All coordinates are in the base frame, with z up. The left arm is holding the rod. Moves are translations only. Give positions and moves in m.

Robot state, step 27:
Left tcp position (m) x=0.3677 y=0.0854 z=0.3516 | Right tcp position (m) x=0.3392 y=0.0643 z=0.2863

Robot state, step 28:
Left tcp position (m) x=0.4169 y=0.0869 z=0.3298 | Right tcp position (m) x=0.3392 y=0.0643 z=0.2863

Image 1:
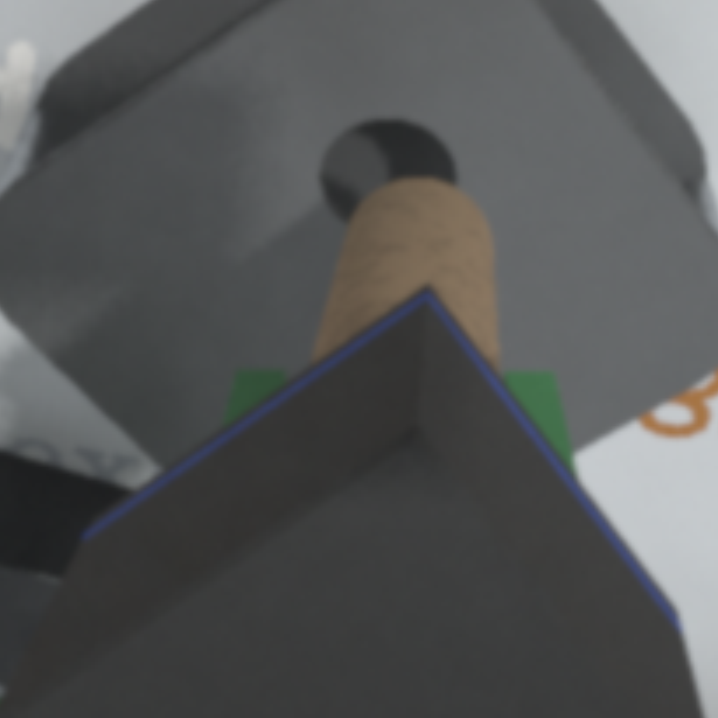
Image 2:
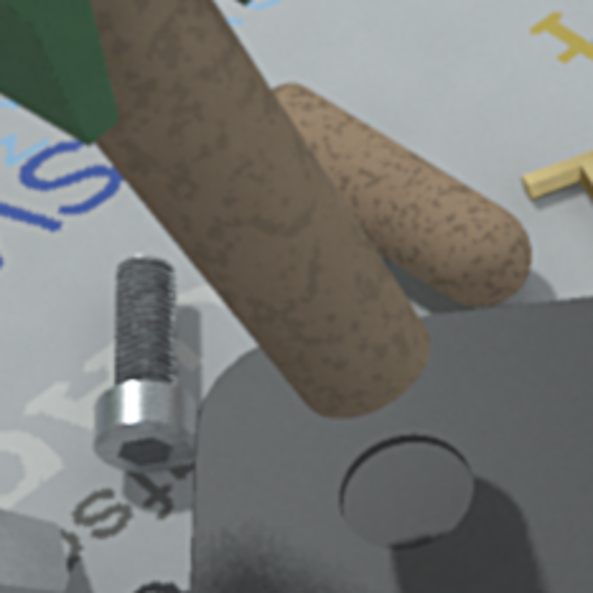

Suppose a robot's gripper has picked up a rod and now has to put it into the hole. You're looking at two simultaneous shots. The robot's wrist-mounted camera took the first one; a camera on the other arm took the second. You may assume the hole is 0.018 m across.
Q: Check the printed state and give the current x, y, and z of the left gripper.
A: x=0.4169 y=0.0869 z=0.3298
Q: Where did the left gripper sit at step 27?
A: x=0.3677 y=0.0854 z=0.3516
